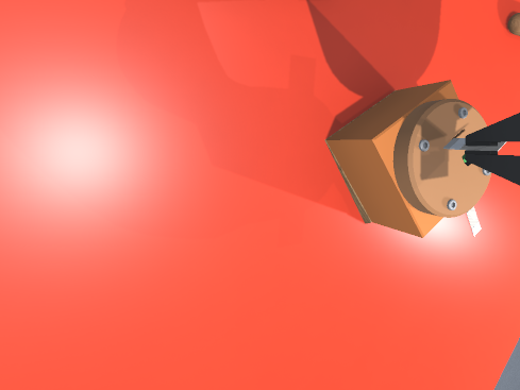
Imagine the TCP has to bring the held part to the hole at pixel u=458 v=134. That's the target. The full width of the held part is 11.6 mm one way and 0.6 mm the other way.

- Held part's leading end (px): [448, 143]
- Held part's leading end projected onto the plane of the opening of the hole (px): [445, 143]

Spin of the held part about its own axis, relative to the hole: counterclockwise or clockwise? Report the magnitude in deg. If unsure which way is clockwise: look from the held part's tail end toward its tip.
Clockwise, 5 deg
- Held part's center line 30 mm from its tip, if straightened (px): [494, 143]

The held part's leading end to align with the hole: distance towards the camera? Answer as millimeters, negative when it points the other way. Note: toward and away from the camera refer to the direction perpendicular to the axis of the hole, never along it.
-10.3

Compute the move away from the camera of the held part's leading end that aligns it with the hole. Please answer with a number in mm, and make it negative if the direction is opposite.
10.3
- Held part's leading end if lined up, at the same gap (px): [461, 134]
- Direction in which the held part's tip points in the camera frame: [-0.69, -0.08, 0.72]

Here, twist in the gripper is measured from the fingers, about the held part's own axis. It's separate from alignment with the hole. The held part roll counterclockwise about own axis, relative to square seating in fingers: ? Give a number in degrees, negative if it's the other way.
29

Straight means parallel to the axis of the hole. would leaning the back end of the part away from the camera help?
no

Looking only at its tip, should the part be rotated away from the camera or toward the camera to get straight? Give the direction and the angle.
Away from the camera, 12°

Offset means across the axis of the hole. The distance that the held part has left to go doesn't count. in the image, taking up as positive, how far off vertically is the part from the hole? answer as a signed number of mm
-4.6 mm

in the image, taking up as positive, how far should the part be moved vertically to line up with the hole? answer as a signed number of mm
+4.6 mm
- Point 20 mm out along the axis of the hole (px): [487, 134]
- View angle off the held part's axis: 58 deg
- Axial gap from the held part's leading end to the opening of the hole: 2.5 mm
